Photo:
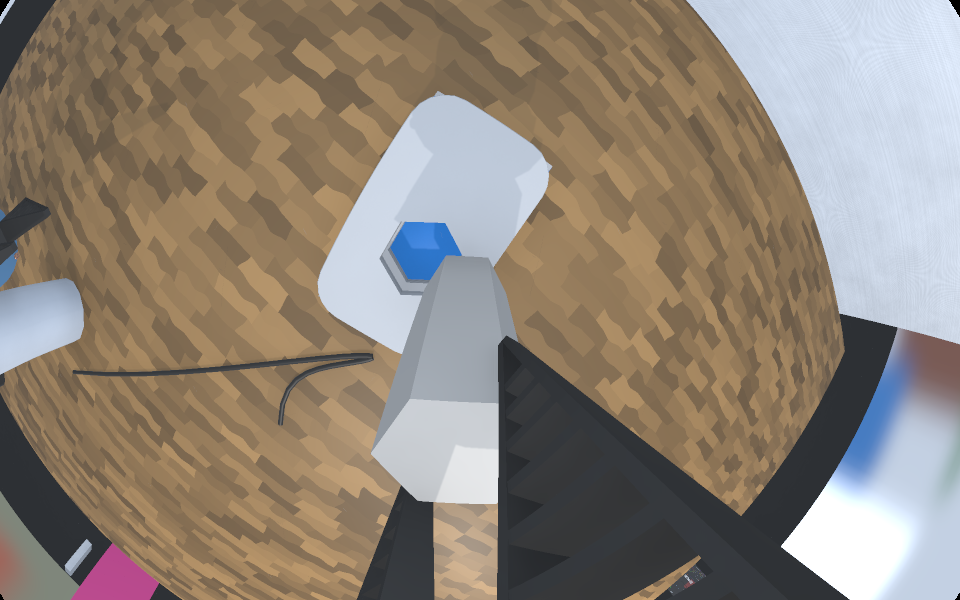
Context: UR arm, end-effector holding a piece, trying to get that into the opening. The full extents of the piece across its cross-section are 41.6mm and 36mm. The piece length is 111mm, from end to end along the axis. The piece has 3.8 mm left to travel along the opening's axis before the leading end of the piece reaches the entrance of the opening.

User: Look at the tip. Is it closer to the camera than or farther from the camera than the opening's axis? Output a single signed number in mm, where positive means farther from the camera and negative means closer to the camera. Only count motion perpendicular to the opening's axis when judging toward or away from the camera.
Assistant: 11.2
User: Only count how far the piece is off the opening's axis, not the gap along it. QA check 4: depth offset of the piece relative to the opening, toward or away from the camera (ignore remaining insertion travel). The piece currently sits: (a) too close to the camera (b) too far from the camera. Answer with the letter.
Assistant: b
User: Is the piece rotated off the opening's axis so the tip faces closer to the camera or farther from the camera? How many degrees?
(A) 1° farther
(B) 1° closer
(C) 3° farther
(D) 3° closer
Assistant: D
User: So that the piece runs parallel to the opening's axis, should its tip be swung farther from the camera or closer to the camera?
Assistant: Farther
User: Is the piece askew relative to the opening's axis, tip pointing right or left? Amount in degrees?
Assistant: Right, 1°
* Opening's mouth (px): [421, 259]
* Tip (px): [465, 290]
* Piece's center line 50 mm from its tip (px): [463, 336]
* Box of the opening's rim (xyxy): [381, 221, 463, 296]
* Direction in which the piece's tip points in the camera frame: [-0.02, -0.39, 0.92]
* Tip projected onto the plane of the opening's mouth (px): [465, 288]
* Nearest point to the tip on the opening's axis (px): [421, 261]
